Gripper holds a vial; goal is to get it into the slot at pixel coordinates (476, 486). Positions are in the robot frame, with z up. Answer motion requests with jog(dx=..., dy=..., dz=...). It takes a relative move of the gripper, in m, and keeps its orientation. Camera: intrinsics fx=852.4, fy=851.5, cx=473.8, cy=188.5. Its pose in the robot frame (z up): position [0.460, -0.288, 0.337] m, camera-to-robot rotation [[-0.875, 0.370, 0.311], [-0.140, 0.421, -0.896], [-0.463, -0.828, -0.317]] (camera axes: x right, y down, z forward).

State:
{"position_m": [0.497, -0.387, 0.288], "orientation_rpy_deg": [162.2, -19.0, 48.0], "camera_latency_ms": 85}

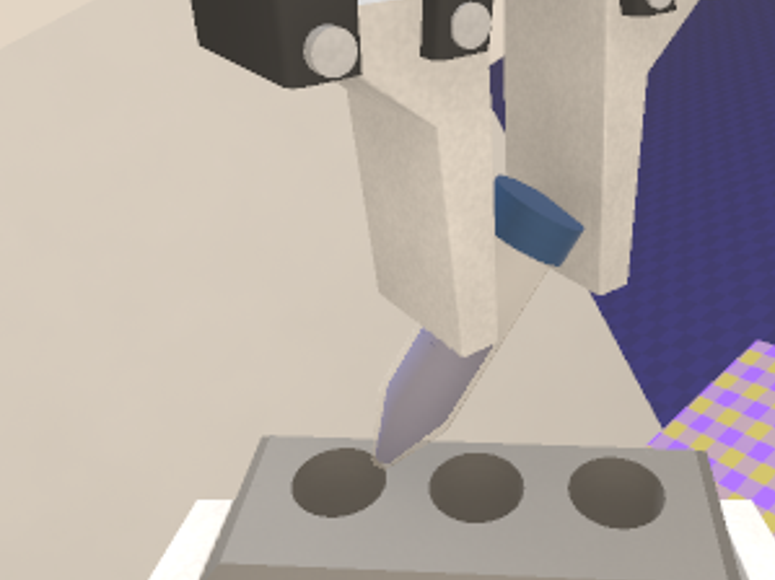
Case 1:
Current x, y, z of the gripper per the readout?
[0.497, -0.387, 0.288]

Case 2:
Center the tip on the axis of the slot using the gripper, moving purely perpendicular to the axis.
jog(dx=-0.012, dy=0.002, dz=-0.006)
